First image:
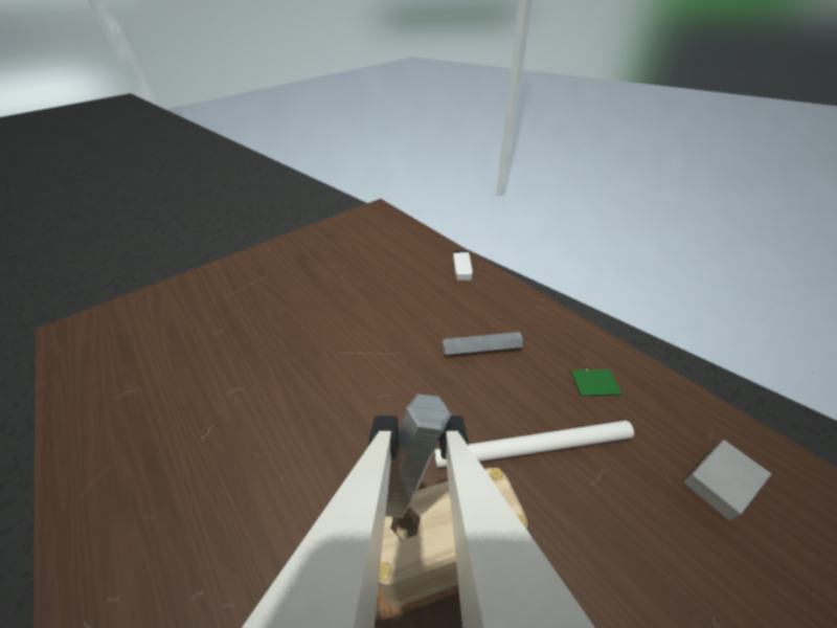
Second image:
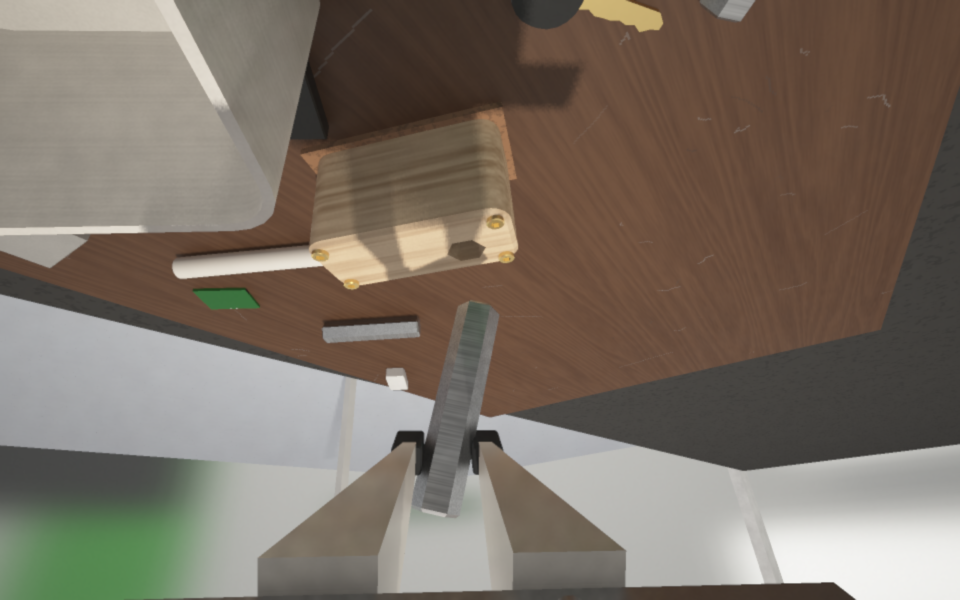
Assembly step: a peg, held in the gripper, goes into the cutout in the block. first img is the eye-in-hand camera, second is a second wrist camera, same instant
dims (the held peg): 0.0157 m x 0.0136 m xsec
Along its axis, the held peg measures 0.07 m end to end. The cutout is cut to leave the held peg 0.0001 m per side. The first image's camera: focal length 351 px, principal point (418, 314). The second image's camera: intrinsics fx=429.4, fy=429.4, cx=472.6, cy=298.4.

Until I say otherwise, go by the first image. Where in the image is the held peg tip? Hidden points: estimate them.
(394, 502)
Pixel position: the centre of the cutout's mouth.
(405, 522)
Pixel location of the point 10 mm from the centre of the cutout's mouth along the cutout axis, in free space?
(403, 515)
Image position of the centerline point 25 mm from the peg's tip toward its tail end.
(404, 475)
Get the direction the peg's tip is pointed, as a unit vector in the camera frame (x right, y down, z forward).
[-0.21, 0.77, 0.60]
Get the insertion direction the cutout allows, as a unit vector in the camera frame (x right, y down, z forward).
[0.06, 0.77, 0.64]
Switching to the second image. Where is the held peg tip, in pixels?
(479, 307)
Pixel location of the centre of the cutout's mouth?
(466, 250)
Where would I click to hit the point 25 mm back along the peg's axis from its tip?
(465, 372)
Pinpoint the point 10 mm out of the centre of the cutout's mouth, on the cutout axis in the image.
(467, 272)
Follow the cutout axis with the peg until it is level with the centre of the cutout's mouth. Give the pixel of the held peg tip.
(474, 250)
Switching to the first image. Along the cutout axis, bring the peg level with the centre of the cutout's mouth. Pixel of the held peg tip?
(399, 523)
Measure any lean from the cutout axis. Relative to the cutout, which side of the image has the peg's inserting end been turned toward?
Left
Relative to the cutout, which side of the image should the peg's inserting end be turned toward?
Right
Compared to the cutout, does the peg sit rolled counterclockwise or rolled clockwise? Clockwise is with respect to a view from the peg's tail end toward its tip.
Clockwise
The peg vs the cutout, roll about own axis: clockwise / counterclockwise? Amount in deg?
16° clockwise
